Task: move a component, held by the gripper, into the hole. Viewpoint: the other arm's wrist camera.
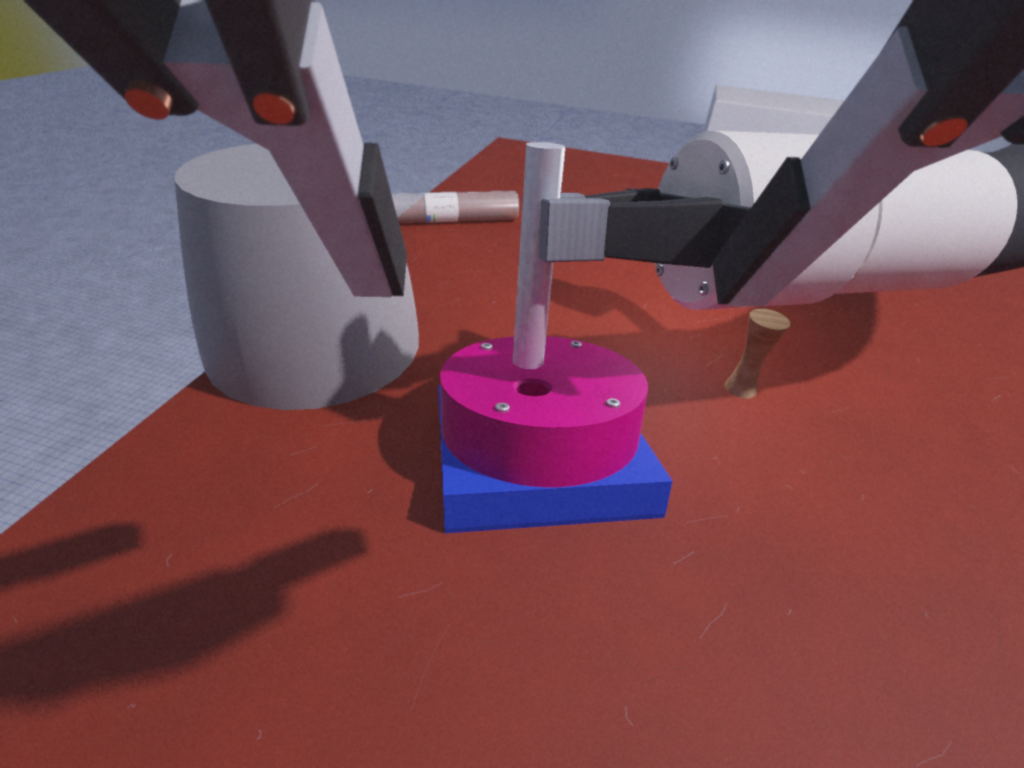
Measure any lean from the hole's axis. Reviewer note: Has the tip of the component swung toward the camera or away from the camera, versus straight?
The tip has swung 5° away from the camera.

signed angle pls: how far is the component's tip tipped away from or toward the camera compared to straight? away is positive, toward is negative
+5°

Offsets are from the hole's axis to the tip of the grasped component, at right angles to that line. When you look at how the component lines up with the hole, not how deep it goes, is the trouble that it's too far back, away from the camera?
Yes

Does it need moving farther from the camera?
No.

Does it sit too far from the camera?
Yes.

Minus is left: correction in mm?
2.5 mm
